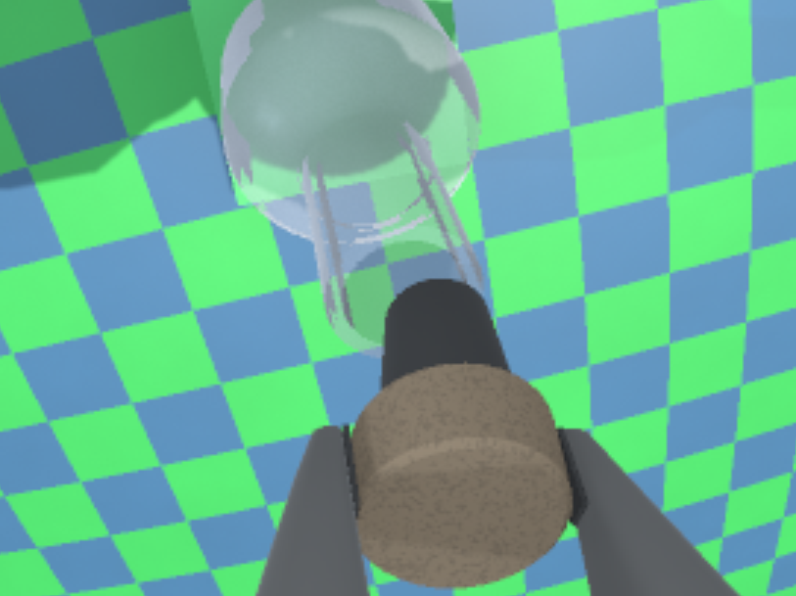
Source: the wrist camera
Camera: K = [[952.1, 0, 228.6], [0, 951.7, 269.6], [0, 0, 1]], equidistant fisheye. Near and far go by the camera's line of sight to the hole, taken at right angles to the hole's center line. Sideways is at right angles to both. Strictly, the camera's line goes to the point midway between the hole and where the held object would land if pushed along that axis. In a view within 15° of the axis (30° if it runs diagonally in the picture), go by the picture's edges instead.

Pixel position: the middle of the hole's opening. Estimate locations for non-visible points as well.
(404, 295)
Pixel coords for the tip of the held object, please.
(437, 322)
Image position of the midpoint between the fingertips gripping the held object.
(452, 437)
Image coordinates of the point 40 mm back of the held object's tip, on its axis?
(459, 494)
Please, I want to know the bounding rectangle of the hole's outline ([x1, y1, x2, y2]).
[341, 241, 466, 345]
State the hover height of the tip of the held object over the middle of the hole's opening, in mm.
4 mm
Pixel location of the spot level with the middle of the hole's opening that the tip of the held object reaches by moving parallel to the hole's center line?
(432, 308)
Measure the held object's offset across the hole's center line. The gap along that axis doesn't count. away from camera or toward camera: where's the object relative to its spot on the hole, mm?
away from camera, 5 mm
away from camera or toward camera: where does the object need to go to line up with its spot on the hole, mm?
toward camera, 5 mm
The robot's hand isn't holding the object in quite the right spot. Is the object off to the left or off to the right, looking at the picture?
It's off to the right.
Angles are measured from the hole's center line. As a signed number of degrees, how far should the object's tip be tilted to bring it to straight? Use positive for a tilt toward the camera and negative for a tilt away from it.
+2°
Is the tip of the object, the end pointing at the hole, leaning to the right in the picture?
Yes
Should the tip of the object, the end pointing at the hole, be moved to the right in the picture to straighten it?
No
